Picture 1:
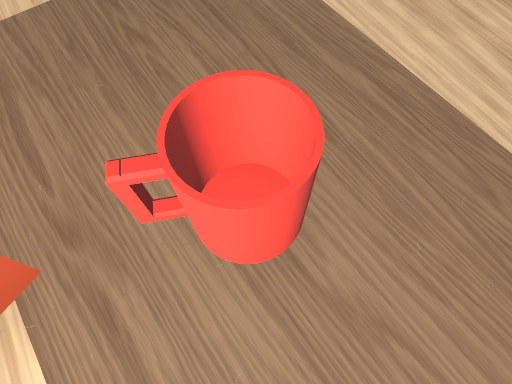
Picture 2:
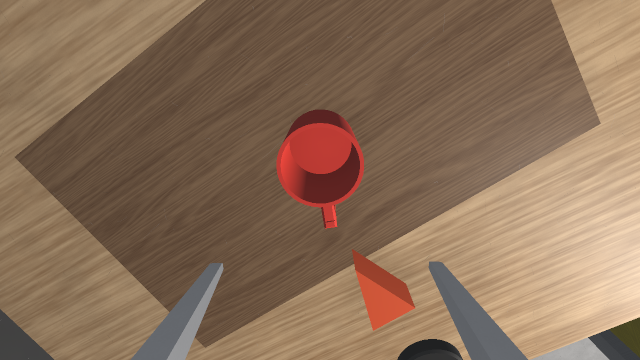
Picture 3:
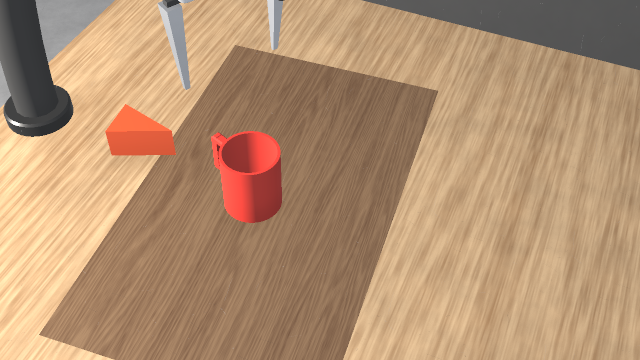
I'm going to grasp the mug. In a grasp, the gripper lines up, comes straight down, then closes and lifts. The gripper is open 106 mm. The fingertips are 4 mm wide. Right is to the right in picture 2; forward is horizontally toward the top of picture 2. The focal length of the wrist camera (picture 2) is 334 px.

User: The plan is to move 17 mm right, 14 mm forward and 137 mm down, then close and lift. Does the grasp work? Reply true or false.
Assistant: false

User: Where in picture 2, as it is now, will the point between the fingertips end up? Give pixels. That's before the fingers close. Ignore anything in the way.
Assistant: (343, 164)

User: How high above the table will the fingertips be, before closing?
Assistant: 66 mm
